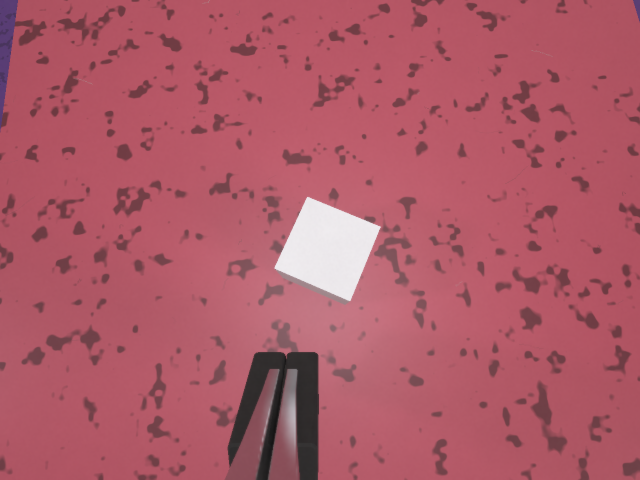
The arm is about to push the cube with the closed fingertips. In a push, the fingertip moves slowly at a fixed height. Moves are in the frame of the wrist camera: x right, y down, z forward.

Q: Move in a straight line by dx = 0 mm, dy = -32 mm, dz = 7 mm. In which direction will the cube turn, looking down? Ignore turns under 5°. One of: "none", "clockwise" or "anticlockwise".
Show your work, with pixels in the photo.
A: The push goes from (287, 380) to (290, 268).
In the photo, it goes mostly up.
The center of mass is at (327, 254).
The push's line passes left of the center of mass.
Pushing up, left of the center of mass, turns it clockwise.
Answer: clockwise
